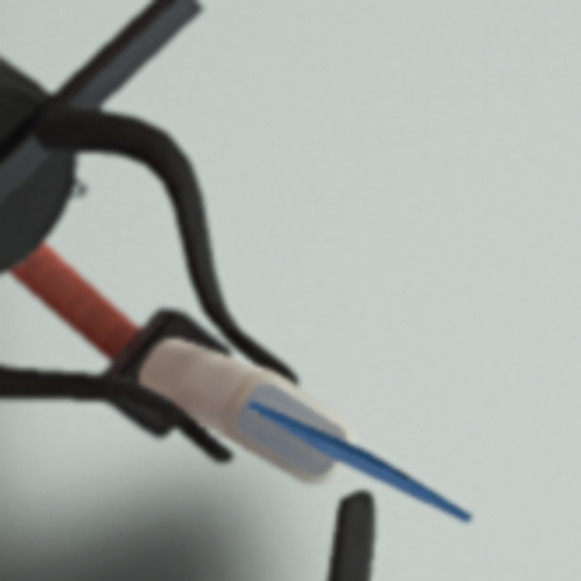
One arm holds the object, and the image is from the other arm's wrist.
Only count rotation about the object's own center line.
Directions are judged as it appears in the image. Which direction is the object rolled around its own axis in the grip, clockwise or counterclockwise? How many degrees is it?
counterclockwise, 10°
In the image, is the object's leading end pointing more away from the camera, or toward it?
toward
